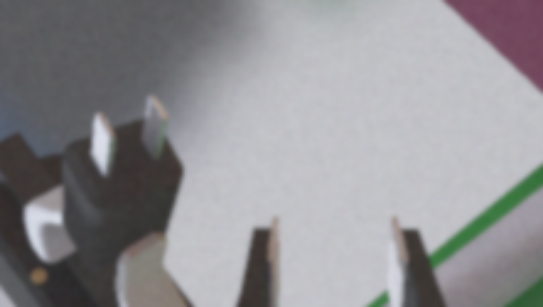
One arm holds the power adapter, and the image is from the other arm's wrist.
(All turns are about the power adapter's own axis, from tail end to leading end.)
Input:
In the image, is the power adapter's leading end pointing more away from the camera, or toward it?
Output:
toward
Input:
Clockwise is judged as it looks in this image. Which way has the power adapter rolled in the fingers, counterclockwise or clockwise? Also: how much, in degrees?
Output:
clockwise, 8 degrees
